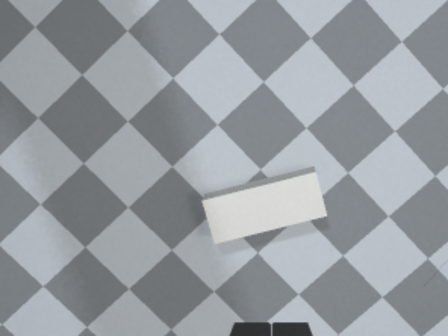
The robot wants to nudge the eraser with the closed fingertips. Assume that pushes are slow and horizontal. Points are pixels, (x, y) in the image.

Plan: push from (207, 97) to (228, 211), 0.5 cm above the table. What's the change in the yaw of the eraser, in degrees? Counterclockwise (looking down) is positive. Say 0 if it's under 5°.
30
